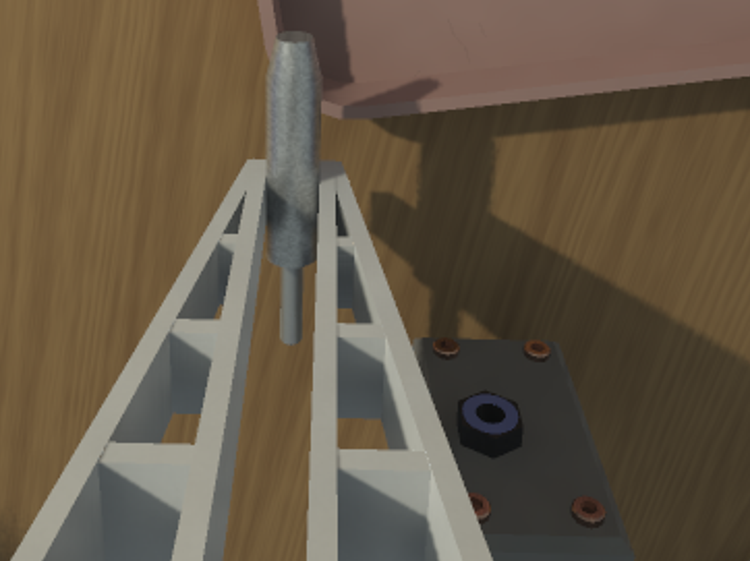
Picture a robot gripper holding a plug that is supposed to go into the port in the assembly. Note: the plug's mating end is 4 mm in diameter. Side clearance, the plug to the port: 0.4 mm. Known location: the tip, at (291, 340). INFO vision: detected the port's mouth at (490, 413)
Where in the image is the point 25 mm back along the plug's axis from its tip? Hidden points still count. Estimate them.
(292, 218)
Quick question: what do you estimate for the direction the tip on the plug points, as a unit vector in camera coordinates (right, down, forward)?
[-0.02, 0.94, 0.35]
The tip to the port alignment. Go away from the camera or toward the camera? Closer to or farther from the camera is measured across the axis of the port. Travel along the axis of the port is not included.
toward
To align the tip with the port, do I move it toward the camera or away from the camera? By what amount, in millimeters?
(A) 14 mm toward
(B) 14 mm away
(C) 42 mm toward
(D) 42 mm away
A
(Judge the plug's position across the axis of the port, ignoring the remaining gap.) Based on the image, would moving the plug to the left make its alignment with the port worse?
Yes
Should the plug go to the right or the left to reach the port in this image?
The right
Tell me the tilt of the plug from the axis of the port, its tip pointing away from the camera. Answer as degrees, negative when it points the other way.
0
